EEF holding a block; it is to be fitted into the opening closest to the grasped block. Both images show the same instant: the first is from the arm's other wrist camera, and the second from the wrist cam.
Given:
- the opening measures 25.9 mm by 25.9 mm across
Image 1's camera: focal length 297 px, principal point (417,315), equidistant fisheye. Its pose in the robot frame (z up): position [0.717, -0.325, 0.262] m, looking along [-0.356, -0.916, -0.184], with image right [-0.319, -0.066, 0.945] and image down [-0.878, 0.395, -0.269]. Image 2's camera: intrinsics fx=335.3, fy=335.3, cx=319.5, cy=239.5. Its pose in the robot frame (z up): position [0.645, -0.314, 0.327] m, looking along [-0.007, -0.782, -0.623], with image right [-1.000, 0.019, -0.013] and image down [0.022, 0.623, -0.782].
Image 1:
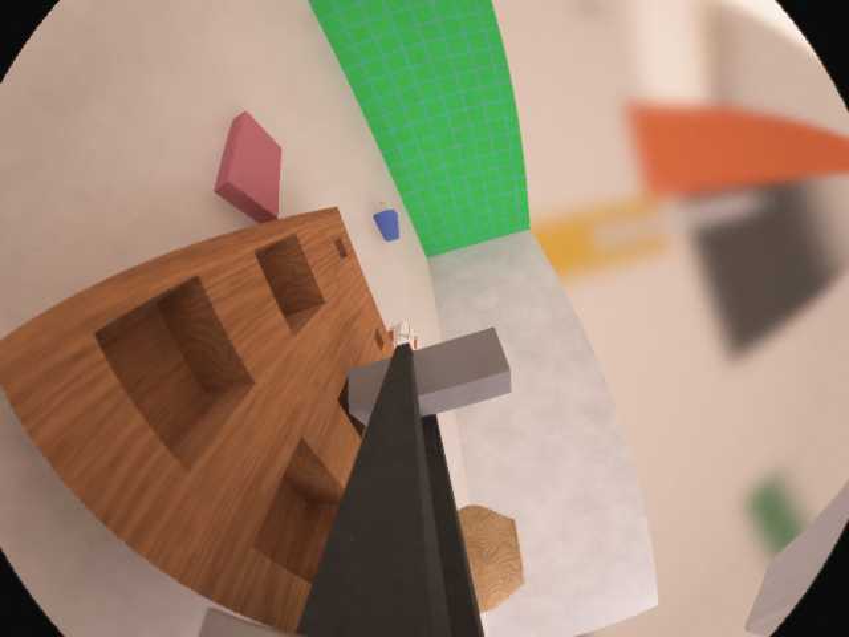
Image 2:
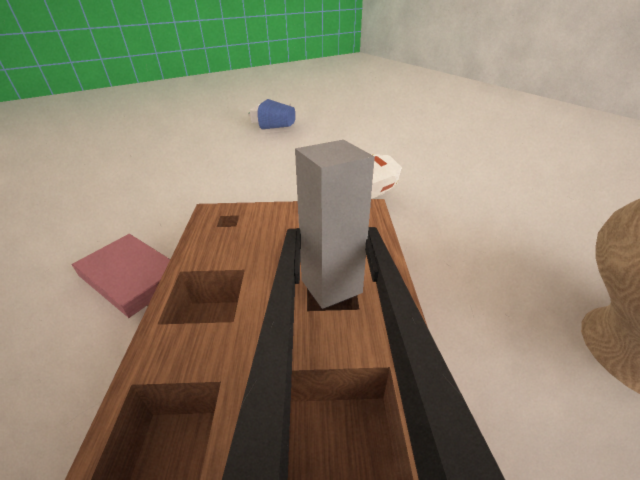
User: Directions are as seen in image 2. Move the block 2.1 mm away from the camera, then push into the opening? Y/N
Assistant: No. That move goes the wrong way. Tilt the block's rear end 4° toward the camera, pivoting on its tip. Roll it 26° clockwise, as seen from its rear end. Shift the block 2.1 mm toward the camera. Then guide it straight in.

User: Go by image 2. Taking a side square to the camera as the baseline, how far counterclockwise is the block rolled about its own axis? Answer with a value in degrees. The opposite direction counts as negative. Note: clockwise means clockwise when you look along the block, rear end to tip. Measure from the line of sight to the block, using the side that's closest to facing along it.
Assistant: 30

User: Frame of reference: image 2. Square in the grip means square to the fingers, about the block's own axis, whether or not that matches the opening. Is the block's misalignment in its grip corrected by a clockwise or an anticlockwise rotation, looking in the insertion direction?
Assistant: Clockwise

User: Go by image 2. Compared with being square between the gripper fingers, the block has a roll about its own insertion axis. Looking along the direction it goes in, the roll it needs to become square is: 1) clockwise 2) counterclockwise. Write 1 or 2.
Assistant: 1
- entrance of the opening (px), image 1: (356,402)
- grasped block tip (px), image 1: (359,399)
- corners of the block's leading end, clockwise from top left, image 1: (348,368), (367,389), (370,428), (348,412)
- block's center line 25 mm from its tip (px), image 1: (406,388)
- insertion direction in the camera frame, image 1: [-0.95, 0.27, 0.18]
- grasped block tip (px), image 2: (331,286)
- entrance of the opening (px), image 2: (331,290)
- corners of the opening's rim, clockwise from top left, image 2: (307,274), (353,272), (359,309), (306,311)
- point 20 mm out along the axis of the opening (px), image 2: (332,262)
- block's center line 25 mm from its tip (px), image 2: (332,247)
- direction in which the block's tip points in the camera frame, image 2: [0.01, 0.82, 0.57]
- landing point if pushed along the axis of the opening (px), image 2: (331,288)
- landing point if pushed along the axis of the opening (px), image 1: (357,400)

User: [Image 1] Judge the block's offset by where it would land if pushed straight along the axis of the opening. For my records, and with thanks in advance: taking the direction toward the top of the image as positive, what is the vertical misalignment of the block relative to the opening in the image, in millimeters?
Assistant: +1.3 mm

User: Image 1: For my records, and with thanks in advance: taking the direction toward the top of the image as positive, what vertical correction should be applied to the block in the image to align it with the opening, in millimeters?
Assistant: -1.3 mm

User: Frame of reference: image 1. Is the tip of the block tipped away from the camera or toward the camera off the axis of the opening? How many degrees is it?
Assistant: toward, 3°

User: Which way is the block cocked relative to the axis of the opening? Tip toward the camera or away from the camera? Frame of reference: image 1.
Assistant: toward
